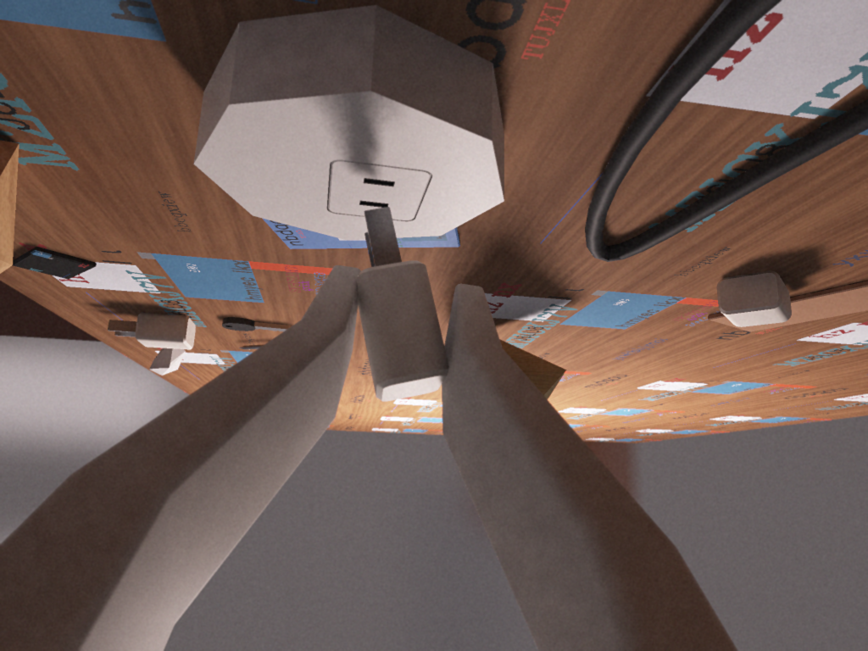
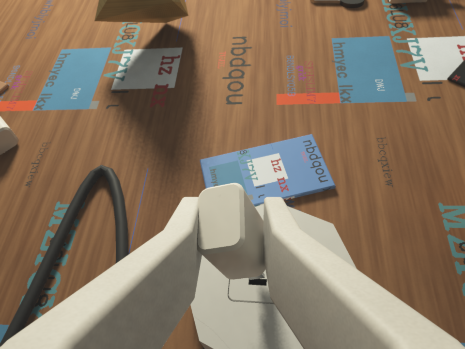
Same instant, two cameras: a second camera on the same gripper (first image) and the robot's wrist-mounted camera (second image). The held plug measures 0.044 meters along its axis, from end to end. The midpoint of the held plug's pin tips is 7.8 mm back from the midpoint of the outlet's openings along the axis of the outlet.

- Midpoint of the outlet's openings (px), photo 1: (376, 193)
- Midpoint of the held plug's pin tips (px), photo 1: (376, 220)
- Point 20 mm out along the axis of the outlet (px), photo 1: (372, 267)
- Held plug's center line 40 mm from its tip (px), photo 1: (409, 373)
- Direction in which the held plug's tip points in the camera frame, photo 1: [-0.22, -0.95, 0.24]
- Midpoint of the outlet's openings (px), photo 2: (258, 267)
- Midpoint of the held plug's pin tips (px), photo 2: (256, 262)
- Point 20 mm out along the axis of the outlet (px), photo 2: (256, 247)
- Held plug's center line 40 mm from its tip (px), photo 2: (223, 220)
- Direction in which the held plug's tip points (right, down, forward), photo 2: [0.33, 0.52, 0.78]
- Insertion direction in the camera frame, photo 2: [0.09, 0.58, 0.81]
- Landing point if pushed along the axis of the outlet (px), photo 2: (257, 269)
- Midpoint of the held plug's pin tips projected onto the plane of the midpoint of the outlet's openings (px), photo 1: (378, 192)

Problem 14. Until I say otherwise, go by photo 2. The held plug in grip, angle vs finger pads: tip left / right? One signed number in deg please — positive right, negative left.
19.3

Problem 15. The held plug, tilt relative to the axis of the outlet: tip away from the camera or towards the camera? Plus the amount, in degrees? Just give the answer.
Away, 0.7 degrees

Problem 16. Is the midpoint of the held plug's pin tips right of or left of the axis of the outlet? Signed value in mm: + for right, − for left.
0

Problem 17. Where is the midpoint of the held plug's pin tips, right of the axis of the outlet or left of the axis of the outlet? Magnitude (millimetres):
0 mm
